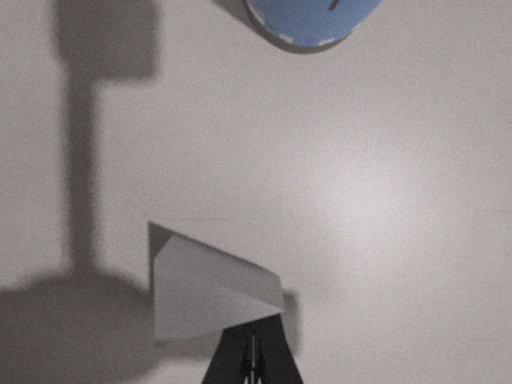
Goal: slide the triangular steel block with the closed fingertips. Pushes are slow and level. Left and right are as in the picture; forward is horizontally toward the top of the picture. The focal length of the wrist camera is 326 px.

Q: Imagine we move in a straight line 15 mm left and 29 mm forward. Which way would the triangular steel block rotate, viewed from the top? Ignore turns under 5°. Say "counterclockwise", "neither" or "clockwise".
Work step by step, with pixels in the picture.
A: The push goes from [253, 324] to [221, 268].
In the picture, it goes mostly up.
The center of mass is at [204, 287]. Projected to the push's height, it's at [207, 280].
The push's line passes right of the center of mass.
Pushing up, right of the center of mass, turns it counterclockwise.
Answer: counterclockwise
